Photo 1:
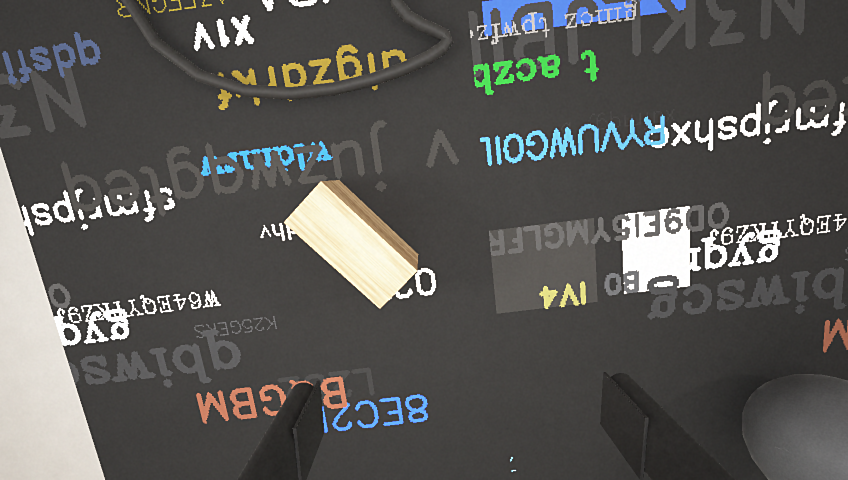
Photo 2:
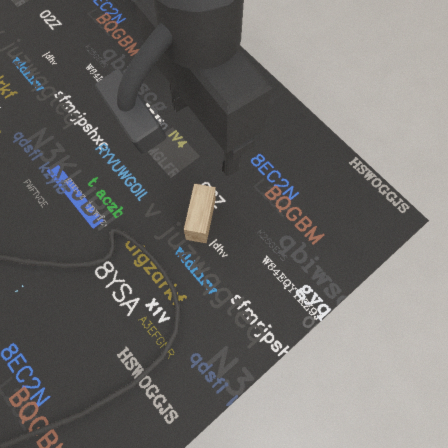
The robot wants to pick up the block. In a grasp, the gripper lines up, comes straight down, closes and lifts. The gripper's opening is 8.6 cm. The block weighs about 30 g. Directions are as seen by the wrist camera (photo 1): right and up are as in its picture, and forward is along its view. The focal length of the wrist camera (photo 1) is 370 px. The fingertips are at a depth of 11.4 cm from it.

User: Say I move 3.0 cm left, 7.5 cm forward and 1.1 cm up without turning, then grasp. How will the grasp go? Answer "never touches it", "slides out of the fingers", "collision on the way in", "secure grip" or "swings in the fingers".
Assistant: never touches it
